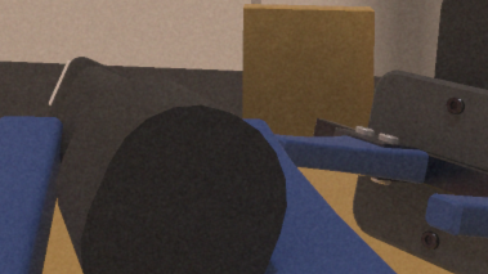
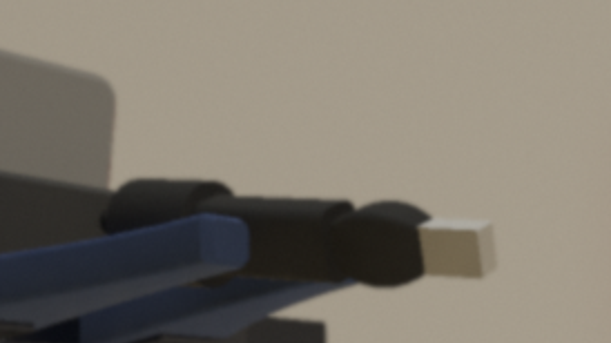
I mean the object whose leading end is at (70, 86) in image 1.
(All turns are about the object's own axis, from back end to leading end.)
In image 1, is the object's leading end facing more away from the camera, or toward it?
away

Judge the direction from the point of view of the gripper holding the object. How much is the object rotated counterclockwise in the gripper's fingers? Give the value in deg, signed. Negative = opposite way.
-24
